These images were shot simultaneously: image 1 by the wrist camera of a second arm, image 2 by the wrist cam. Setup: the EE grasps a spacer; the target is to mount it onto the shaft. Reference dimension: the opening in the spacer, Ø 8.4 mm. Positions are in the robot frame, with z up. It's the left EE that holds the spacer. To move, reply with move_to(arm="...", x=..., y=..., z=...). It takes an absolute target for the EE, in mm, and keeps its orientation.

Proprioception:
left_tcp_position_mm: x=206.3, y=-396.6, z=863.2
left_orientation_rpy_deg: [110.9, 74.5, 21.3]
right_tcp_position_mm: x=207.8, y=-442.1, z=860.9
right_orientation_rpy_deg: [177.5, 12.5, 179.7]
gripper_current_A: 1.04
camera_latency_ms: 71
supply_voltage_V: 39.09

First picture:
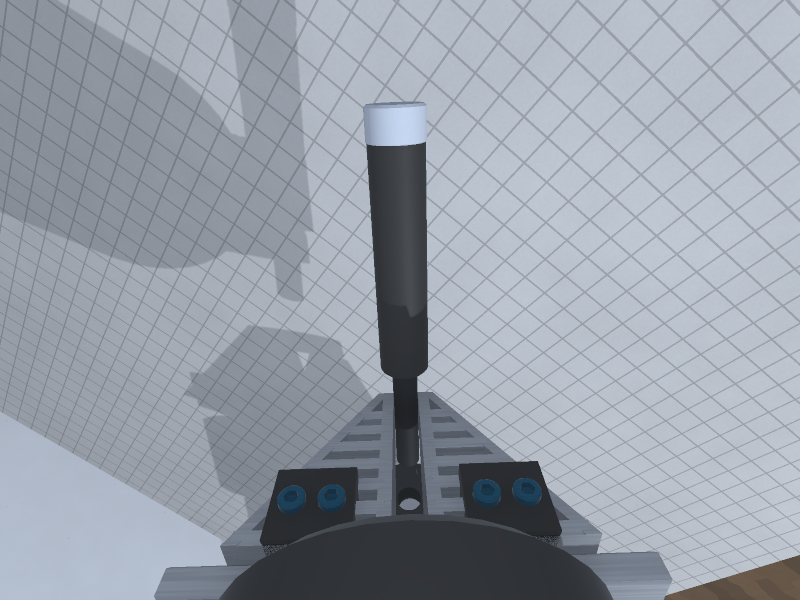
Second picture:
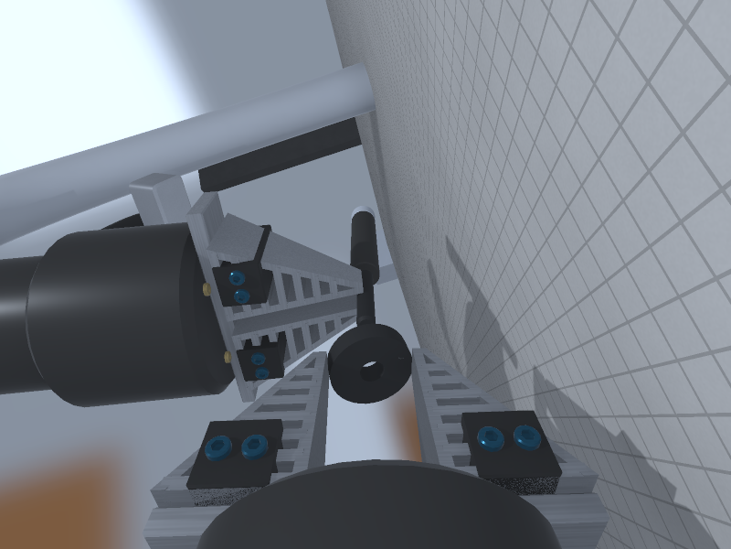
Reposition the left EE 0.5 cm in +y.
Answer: move_to(arm="left", x=206.3, y=-391.6, z=863.2)

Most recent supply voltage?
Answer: 39.09 V
